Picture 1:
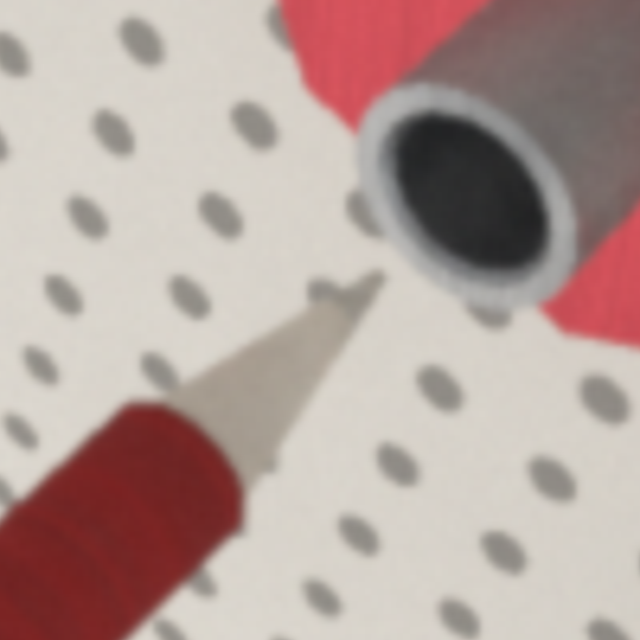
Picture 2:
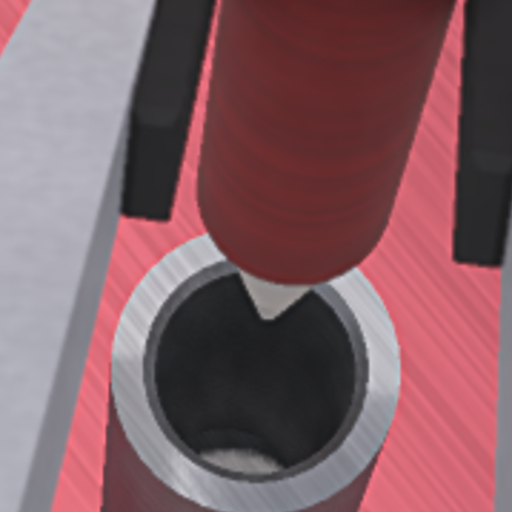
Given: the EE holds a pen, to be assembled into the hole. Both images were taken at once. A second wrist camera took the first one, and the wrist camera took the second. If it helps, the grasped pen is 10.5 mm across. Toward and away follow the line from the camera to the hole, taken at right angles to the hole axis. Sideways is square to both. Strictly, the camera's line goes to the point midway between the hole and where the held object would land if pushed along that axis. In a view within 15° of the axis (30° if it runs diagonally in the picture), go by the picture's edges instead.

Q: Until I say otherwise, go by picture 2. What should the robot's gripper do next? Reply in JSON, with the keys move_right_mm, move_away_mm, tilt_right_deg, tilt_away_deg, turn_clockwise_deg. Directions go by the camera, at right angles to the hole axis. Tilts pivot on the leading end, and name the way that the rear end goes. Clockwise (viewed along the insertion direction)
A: {"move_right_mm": 0.0, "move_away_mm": -0.7, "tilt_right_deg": 0, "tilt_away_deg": 0, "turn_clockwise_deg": 0}
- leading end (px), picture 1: (380, 275)
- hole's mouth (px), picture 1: (463, 199)
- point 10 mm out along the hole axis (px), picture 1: (383, 278)
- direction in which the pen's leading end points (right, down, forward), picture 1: [0.69, -0.59, 0.42]
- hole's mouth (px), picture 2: (256, 367)
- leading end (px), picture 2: (268, 311)
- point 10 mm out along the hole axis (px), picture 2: (266, 320)
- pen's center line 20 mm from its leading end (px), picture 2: (292, 201)
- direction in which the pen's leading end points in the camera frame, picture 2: [-0.08, 0.50, 0.86]
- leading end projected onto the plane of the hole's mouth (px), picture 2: (258, 356)
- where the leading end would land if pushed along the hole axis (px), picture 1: (456, 201)
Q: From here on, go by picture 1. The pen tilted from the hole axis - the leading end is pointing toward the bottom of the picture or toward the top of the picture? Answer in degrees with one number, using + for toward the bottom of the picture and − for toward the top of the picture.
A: 0
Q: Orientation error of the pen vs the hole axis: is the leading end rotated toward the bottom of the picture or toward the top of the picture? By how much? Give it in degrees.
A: 0 degrees
